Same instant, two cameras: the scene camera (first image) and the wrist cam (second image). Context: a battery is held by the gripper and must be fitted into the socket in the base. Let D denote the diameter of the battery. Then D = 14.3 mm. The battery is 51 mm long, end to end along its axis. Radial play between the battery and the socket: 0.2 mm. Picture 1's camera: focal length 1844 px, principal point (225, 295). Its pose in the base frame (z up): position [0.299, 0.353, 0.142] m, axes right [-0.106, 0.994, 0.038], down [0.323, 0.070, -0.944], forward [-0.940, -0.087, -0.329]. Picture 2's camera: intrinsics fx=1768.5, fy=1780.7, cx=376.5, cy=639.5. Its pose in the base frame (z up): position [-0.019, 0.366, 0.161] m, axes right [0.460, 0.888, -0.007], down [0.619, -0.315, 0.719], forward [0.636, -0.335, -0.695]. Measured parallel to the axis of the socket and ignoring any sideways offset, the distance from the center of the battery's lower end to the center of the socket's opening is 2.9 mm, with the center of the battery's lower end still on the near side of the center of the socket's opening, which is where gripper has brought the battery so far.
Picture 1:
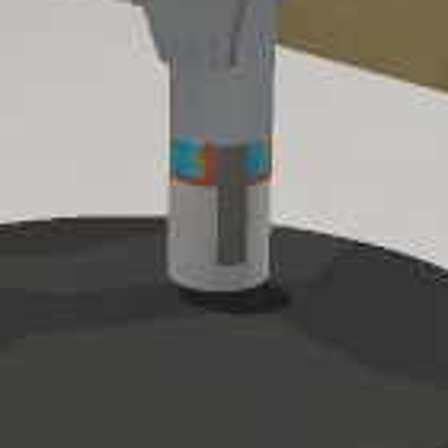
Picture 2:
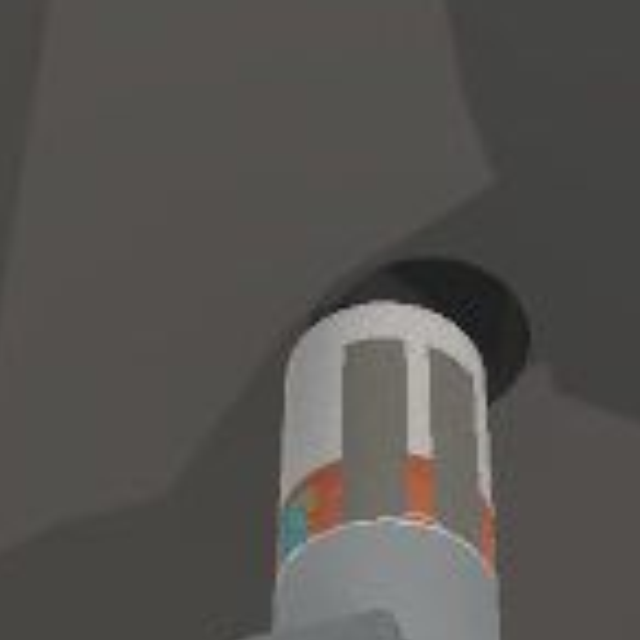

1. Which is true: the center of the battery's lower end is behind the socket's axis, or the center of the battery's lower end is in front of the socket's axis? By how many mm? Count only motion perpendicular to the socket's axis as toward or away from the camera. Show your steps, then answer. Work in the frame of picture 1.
Picture 1: tip at (218, 275), socket at (239, 297)
Picture 2: tip at (384, 379), socket at (428, 343)
Let g be the gap along the axis, d the offset away from picture 1's camera, and s the offset to the right in picture 1
s ≈ -3.2 mm
In picture 1 it looks 3.1 mm out along the axis: 0.94 g + 0.33 d = 3.1
In picture 2 it looks 2.4 mm out along the axis: 0.6 g - 0.69 d - 0.41 s = 2.4
Solving: g = 3.0 mm, d = 1.0 mm
Final answer: 1.0 mm behind

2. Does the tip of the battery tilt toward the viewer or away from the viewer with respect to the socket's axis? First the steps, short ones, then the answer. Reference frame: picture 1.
If it were straight, the battery would be seen about 71° from end-on
It's seen about 69° from end-on
Its back end leans 71 - 69 = 2° toward the viewer, so its tip points away from the viewer
Final answer: away

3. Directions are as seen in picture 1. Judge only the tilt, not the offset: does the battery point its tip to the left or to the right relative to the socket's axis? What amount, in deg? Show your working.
Tip at (218, 275)
20 mm back along its center line: (220, 140)
If it were straight, that would be at (223, 138)
The difference has a component of 2.6 px to the left
At about 7.22 px/mm, that's 2.6 / 7.22 = 0.4 mm
Its back end leans asin(0.4 / 20) = 1° that way, so its tip points to the right
Final answer: 1° right
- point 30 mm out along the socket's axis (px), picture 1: (248, 91)
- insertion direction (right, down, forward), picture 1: [-0.04, 0.94, 0.33]
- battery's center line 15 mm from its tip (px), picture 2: (385, 527)
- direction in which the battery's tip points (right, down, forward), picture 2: [0.00, -0.75, 0.66]
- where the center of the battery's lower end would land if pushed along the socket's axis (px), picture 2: (385, 354)
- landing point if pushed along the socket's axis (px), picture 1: (217, 294)

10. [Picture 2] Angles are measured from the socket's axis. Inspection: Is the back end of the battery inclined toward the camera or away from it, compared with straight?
The back end is inclined 3° away from the camera.
